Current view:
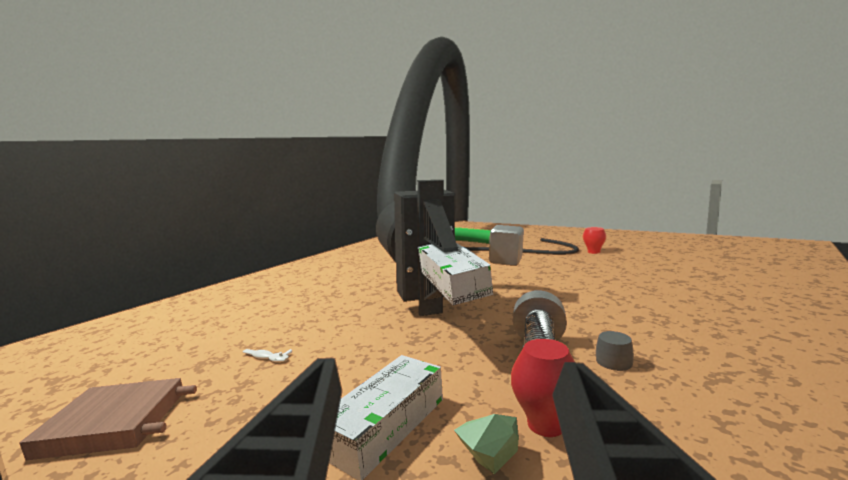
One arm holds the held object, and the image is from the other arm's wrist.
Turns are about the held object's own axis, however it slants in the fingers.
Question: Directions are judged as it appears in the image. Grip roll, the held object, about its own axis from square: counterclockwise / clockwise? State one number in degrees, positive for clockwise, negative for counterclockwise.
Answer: -8
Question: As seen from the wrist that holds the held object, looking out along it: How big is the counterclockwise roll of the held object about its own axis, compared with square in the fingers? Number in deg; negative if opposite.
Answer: -8
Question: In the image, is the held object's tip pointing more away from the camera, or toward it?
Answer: Toward
